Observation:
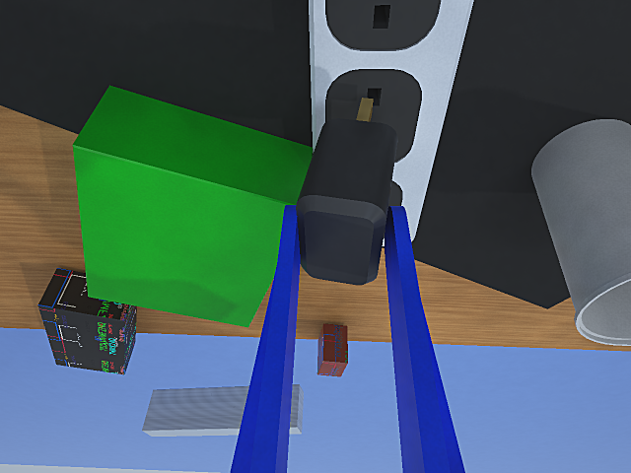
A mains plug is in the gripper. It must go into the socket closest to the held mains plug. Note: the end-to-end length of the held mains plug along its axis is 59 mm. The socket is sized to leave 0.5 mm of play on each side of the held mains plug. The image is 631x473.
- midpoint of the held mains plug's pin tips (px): (364,130)
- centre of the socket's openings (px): (371,122)
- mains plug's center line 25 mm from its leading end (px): (354,174)
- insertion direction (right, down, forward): [0.03, -0.77, 0.64]
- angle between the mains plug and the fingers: 10°
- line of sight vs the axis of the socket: 36°
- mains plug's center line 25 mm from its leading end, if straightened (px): (368,175)
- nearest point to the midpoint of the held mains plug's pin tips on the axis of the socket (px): (372,132)
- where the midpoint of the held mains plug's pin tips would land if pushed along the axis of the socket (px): (364,120)

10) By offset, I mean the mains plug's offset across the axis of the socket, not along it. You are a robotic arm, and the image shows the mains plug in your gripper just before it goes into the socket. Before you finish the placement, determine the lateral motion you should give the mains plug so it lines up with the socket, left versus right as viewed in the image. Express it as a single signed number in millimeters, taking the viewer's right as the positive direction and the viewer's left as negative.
+2.7 mm

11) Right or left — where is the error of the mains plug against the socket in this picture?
Left

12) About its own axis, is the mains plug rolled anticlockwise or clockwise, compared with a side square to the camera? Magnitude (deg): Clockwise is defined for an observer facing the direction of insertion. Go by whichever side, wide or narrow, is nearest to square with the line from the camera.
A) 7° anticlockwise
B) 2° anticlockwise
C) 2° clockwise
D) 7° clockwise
A

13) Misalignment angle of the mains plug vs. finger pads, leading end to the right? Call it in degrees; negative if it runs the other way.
10

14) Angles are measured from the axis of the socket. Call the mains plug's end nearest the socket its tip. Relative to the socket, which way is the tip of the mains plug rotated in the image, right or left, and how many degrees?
Right, 10 degrees

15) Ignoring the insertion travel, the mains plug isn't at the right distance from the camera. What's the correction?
Move it farther from the camera.

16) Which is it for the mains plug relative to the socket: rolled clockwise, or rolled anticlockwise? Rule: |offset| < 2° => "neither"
neither
